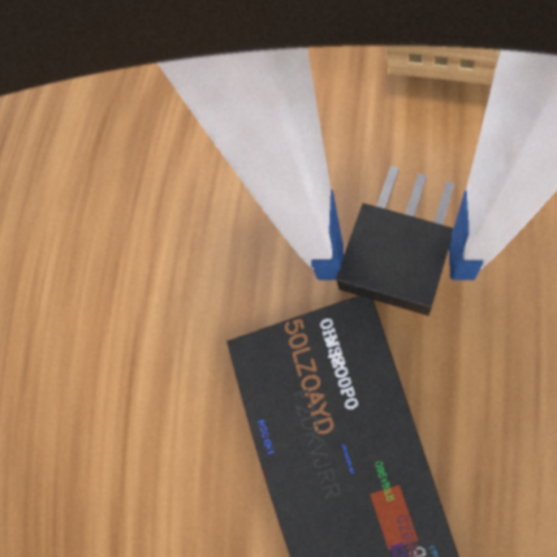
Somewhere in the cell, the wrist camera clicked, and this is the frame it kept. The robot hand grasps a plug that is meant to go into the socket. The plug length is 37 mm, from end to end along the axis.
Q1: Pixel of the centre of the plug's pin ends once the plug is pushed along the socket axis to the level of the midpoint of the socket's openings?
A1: x=439, y=66
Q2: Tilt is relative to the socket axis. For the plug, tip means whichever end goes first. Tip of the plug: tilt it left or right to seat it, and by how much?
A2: Left by 8°
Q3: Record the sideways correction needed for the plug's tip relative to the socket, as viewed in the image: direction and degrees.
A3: Left, 8°
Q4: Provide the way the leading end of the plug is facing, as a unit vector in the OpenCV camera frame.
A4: [0.29, -0.93, 0.21]
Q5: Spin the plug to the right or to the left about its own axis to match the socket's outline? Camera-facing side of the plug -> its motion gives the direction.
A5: left
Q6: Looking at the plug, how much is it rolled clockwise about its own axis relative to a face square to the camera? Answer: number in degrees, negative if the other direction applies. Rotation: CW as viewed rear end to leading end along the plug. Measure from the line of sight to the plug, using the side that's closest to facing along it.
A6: -5
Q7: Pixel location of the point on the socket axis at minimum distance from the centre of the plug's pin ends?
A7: x=423, y=172
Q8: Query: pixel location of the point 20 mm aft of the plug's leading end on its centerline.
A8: x=402, y=238
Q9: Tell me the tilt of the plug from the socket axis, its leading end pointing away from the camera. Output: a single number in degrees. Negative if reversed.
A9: +2
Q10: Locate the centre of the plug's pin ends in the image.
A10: x=422, y=176
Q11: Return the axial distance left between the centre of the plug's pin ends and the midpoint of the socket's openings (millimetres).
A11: 40.7 mm
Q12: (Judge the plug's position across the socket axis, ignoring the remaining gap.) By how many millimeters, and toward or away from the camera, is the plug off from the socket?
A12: 2.6 mm away from the camera.
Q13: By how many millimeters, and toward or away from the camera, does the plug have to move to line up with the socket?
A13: 2.6 mm toward the camera.
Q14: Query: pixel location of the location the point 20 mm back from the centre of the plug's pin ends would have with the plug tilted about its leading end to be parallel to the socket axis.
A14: x=411, y=242
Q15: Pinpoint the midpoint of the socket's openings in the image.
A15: x=440, y=61
